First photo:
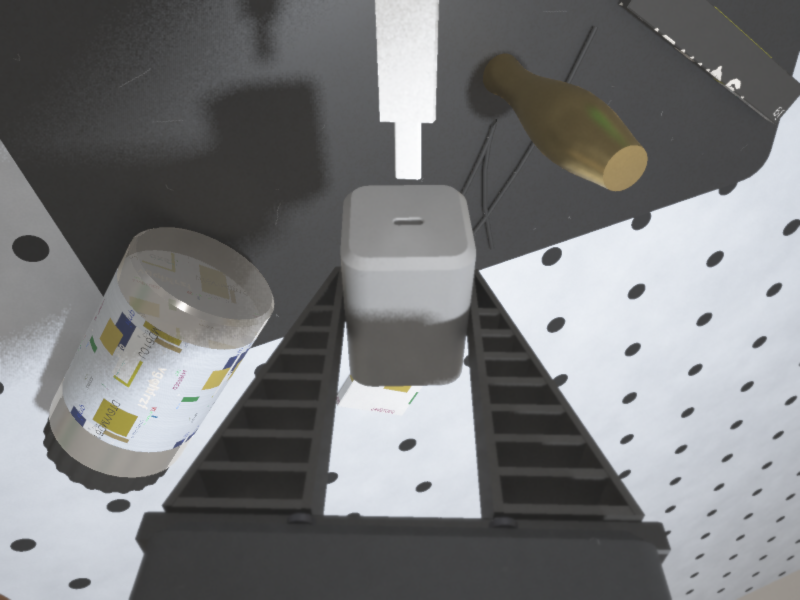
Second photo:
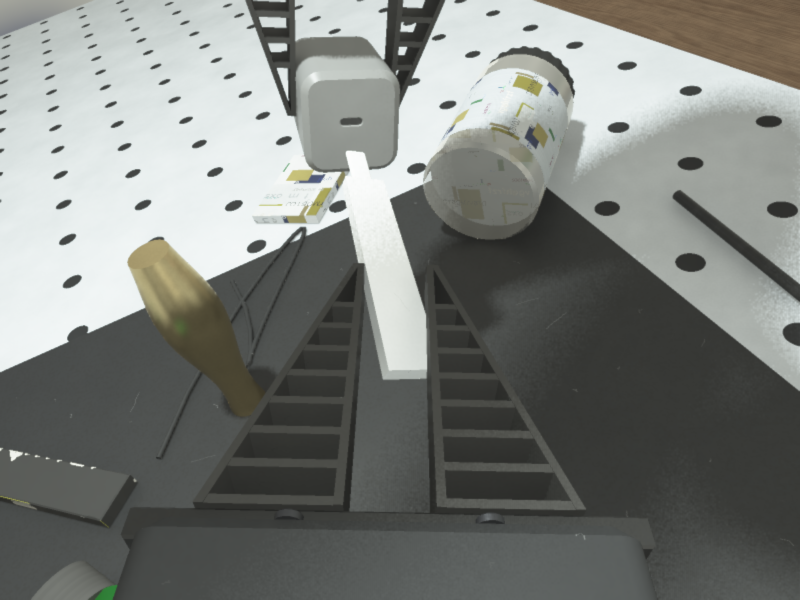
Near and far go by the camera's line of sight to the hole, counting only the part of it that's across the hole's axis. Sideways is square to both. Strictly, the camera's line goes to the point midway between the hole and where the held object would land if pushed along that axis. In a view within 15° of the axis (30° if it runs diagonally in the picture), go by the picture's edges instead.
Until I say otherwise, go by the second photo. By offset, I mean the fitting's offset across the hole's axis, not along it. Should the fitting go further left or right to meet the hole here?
right
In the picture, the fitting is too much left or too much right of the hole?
Too much left
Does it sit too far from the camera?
Yes.
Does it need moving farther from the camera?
No.
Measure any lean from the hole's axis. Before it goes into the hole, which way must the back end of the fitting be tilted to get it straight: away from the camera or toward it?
The back end must be tilted 17° toward the camera.
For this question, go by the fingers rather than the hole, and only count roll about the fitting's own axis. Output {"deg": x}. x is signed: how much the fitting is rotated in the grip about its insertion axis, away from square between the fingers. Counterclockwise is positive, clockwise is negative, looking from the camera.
{"deg": -19}
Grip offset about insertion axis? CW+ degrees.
+19°
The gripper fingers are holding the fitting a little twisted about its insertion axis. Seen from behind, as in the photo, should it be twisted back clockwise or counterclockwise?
Counterclockwise
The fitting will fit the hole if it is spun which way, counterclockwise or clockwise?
counterclockwise
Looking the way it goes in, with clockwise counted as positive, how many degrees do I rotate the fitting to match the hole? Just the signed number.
-14
